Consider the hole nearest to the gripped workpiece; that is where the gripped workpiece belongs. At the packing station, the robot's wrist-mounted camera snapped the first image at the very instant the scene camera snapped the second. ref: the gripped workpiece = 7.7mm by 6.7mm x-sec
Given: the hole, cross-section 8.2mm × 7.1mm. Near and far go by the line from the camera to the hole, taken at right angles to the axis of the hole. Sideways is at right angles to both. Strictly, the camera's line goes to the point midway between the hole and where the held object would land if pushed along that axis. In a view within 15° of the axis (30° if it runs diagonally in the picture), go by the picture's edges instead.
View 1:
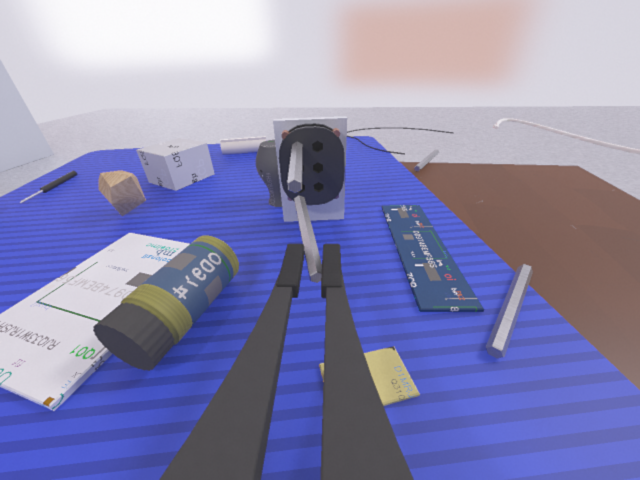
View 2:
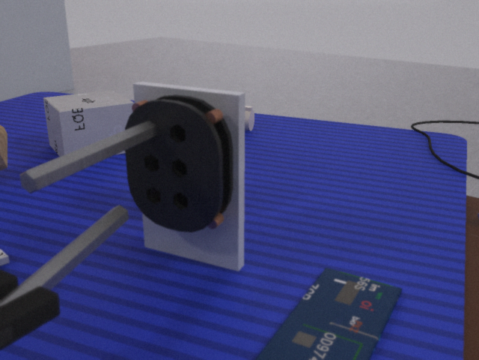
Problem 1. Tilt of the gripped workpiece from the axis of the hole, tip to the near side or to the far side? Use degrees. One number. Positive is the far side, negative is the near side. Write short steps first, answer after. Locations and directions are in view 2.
If it were straight, the gripped workpiece would be seen about 46° from end-on
It's seen about 42° from end-on
Its rear end leans 46 - 42 = 4° to the near side, so its tip points to the far side
So: 4
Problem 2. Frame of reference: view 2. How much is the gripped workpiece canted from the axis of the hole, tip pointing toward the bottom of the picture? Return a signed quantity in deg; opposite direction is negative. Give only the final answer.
-6
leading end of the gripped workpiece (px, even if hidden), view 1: [299, 200]
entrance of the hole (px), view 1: [300, 188]
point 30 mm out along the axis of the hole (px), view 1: [299, 207]
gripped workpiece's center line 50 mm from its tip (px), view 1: [309, 245]
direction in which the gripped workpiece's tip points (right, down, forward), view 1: [-0.16, -0.59, 0.79]
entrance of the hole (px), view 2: [153, 195]
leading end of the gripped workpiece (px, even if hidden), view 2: [121, 213]
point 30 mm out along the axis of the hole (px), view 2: [108, 223]
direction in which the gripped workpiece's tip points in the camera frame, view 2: [0.32, -0.39, 0.86]
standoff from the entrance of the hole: 21.9 mm
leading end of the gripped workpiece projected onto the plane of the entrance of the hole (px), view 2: [153, 193]
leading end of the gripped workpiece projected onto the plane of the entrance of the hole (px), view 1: [299, 186]
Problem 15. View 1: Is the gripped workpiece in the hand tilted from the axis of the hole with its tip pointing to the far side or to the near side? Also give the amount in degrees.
near side, 2 deg
